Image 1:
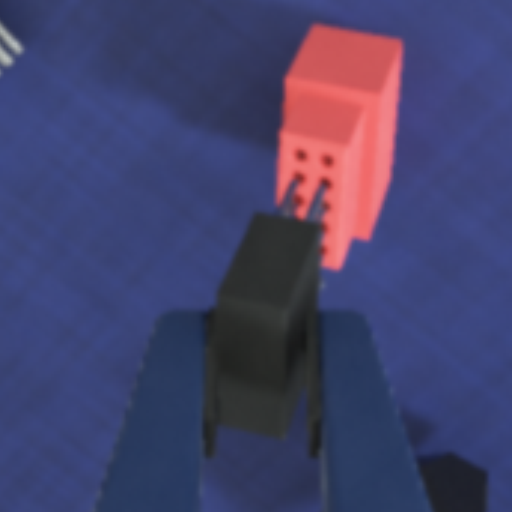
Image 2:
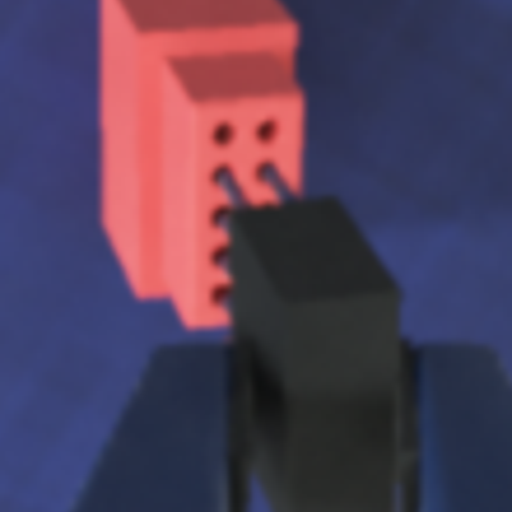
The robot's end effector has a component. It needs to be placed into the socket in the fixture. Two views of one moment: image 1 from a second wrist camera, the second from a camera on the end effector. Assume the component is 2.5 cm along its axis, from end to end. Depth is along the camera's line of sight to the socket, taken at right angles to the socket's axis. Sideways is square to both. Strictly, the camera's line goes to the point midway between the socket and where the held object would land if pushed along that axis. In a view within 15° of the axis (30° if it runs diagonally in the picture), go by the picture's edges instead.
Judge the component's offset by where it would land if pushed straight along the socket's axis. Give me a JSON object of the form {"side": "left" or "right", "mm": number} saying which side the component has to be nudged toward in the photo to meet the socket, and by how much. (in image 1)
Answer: {"side": "left", "mm": 1.1}
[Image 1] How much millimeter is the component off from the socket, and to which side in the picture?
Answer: 1.1 mm to the right
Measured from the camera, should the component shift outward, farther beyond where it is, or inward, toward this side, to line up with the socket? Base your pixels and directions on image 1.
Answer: Outward
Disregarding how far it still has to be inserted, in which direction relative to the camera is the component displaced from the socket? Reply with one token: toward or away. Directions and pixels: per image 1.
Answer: toward
